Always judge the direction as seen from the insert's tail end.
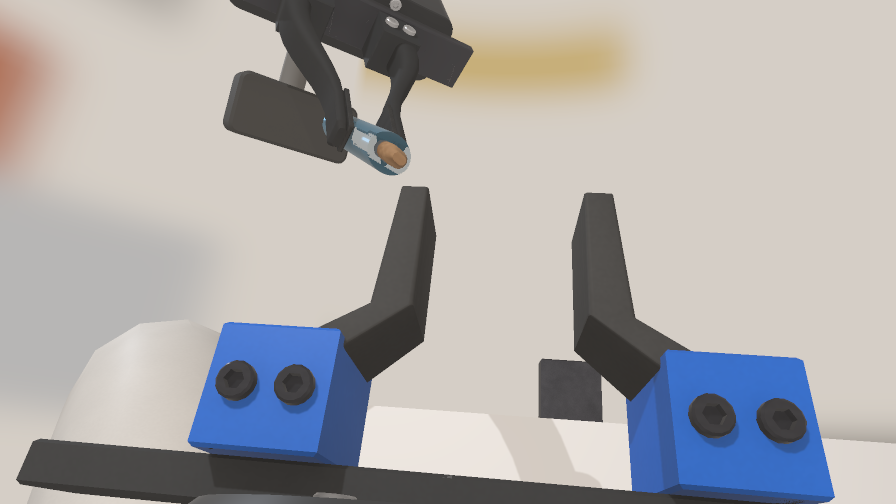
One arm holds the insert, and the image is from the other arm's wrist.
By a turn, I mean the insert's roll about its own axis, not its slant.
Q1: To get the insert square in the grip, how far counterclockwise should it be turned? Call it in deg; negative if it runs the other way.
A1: -21
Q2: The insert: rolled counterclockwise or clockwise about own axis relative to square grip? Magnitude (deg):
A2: 21 degrees counterclockwise
